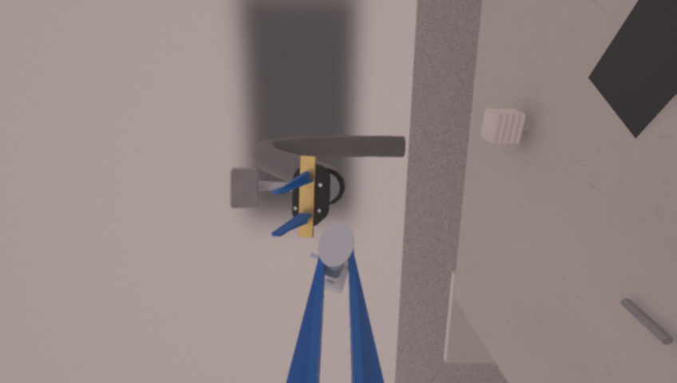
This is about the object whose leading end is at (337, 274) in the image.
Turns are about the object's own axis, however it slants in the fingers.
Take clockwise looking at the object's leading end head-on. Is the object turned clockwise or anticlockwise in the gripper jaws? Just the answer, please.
anticlockwise
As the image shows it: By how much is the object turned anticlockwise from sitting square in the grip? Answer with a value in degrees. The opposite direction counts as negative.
-19
